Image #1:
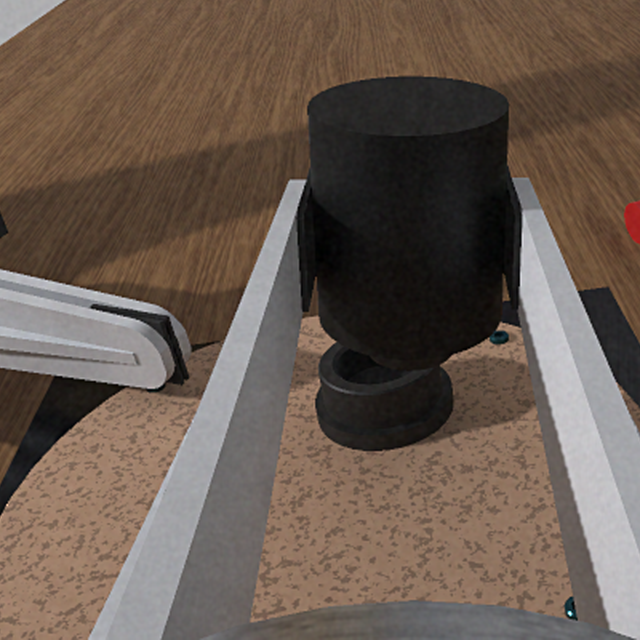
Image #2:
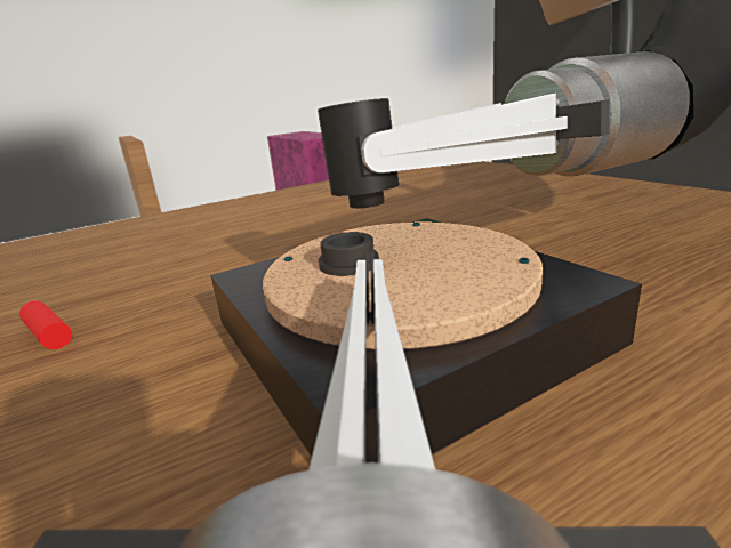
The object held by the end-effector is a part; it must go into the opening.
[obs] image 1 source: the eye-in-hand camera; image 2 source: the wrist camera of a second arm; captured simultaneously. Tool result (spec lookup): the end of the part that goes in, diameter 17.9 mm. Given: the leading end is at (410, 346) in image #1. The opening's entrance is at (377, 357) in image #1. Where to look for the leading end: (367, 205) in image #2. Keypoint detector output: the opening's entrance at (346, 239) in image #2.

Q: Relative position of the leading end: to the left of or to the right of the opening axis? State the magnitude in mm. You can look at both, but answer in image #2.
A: right, 11.9 mm
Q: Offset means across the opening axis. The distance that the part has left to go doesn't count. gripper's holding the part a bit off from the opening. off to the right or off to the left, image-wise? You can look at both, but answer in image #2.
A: to the right
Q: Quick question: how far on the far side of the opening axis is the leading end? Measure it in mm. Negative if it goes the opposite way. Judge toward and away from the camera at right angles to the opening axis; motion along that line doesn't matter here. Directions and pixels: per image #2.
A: 14.7
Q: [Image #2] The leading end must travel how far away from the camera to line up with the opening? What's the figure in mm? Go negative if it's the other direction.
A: -14.7
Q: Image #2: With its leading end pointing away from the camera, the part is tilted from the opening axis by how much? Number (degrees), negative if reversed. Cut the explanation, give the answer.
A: -5.8
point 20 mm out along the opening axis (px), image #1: (364, 274)
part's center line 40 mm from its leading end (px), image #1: (408, 148)
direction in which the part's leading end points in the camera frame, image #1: [0.01, 0.92, 0.40]
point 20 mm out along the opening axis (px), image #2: (342, 199)
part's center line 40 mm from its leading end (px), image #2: (355, 122)
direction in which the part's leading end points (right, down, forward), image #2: [0.14, 0.95, 0.29]
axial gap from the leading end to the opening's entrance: 12.4 mm
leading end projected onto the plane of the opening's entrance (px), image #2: (369, 228)
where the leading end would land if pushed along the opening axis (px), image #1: (418, 400)
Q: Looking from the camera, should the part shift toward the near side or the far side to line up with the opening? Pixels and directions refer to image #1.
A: Far side
